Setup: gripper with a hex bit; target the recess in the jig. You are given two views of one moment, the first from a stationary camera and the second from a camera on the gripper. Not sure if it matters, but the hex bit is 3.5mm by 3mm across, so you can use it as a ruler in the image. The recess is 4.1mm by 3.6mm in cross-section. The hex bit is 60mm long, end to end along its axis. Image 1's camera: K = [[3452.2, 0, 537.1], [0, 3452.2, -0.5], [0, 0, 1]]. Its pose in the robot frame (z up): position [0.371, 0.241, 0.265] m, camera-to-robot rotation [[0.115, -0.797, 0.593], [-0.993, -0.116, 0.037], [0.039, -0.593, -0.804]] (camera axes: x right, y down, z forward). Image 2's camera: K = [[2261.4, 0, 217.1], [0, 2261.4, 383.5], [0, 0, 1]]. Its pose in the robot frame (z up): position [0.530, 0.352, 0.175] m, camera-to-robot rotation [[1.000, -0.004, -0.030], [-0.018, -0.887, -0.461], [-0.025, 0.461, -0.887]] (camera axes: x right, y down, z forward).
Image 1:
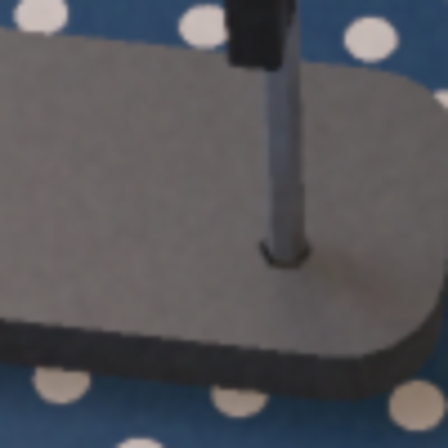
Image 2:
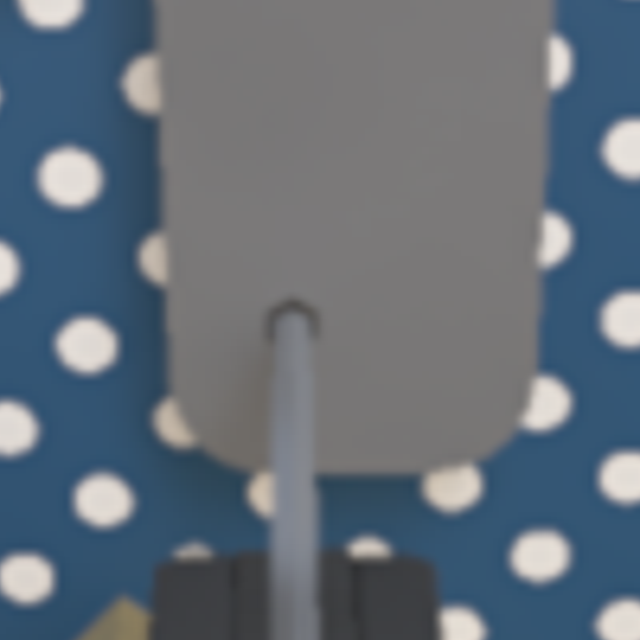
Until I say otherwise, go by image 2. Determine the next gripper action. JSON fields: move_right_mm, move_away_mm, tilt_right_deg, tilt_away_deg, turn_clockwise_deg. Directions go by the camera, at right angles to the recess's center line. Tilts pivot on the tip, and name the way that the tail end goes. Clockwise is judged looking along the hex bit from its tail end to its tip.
{"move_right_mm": 0.0, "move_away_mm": 0.0, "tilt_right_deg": 0, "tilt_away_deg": 0, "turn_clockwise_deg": 0}
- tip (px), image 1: [285, 248]
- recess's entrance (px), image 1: [285, 249]
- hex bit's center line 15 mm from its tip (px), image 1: [282, 152]
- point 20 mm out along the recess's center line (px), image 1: [281, 120]
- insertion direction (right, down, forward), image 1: [-0.04, 0.59, 0.80]
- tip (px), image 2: [292, 326]
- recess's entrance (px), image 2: [292, 325]
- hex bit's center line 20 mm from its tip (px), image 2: [293, 445]
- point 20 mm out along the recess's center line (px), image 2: [293, 444]
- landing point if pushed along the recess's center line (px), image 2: [292, 325]
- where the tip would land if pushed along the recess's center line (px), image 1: [285, 249]
